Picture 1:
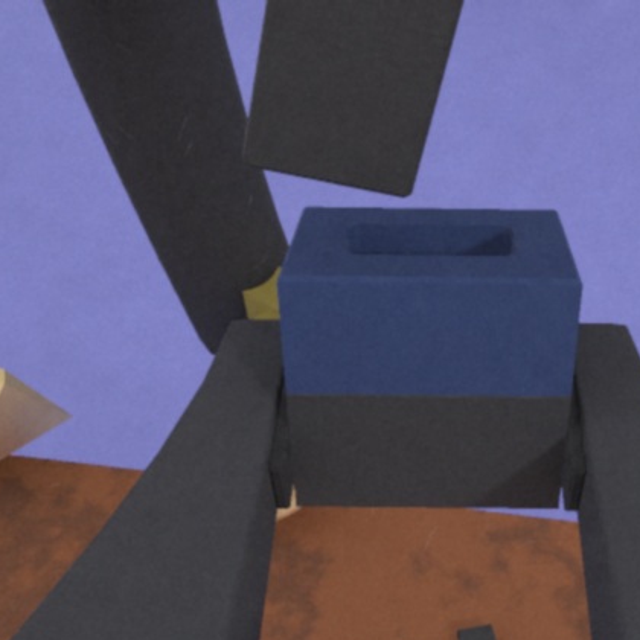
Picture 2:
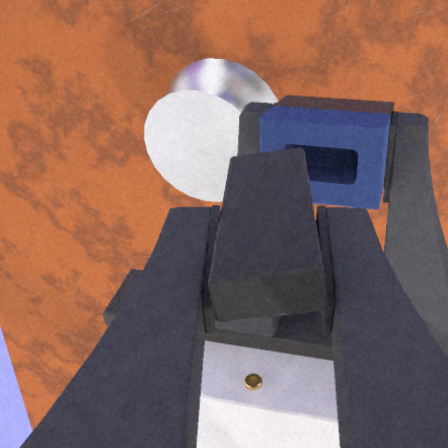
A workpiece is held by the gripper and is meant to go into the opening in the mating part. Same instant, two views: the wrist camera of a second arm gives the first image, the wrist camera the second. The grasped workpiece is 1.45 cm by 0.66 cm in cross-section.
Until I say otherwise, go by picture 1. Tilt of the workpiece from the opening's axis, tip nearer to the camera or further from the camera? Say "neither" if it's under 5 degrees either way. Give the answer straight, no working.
neither
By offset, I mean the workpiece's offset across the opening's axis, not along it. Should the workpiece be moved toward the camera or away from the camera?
toward the camera
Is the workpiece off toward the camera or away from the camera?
away from the camera
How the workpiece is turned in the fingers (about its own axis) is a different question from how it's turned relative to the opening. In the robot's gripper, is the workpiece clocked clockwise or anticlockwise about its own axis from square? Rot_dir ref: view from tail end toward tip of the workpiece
Anticlockwise
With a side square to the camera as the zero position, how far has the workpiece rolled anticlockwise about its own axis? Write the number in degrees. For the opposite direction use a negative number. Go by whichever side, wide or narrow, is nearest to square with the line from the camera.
7
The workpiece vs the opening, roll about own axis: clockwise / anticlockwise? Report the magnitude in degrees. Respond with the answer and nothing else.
8 degrees anticlockwise
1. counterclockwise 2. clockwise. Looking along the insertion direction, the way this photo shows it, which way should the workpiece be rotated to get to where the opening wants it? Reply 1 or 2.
2
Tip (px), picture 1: [327, 170]
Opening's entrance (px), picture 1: [430, 239]
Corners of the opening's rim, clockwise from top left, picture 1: [349, 223], [511, 226], [518, 256], [342, 254]
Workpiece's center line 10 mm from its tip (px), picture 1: [352, 54]
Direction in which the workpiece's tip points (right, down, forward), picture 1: [-0.26, 0.81, 0.53]
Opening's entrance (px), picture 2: [319, 164]
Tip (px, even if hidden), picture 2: [268, 167]
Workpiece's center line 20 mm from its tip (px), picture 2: [268, 209]
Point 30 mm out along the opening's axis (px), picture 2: [286, 219]
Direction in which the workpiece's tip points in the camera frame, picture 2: [-0.02, -0.48, 0.88]
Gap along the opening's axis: 6 mm
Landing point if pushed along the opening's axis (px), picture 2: [276, 158]
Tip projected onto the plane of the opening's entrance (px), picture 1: [330, 236]
